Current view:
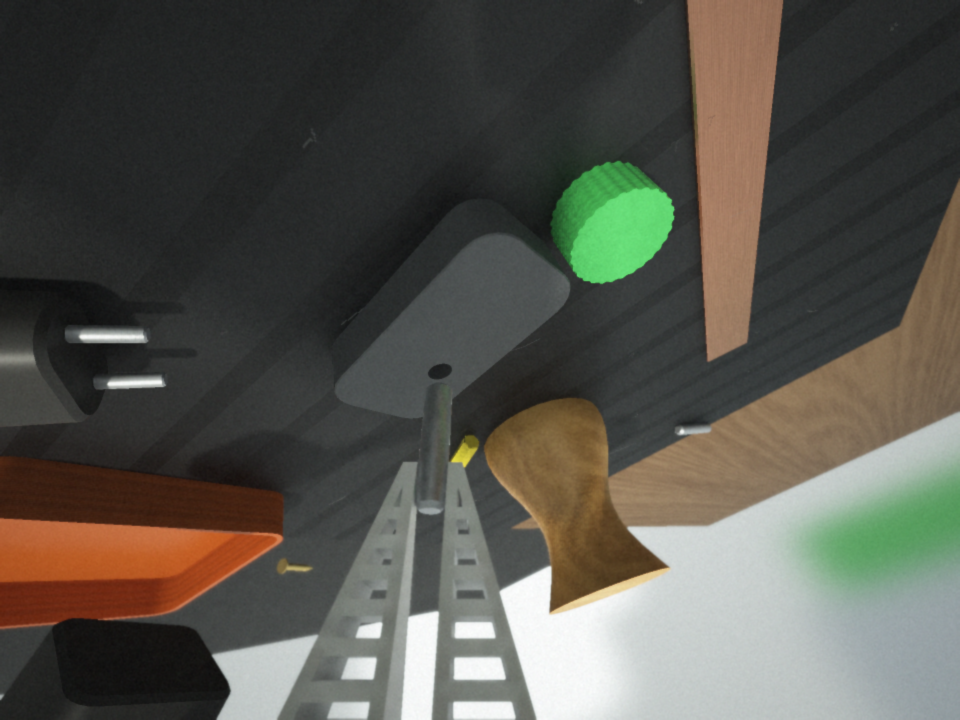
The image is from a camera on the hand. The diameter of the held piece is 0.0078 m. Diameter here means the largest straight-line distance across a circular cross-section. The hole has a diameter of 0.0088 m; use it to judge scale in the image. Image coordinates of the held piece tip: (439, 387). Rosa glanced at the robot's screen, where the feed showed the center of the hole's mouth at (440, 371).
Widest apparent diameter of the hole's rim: 25 px
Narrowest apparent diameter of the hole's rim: 15 px
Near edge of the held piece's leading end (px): (437, 382)
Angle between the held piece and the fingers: 0.0°
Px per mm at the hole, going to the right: 2.8
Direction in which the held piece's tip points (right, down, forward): [0.00, -0.79, 0.62]
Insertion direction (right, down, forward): [-0.28, -0.74, 0.61]
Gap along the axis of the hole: 18.3 mm
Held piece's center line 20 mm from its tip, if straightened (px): (455, 447)
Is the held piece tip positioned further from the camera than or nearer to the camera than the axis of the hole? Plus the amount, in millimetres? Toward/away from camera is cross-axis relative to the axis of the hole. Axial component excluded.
17.5 mm nearer
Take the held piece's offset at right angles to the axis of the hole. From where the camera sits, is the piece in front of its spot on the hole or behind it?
in front
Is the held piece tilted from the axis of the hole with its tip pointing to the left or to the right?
Right
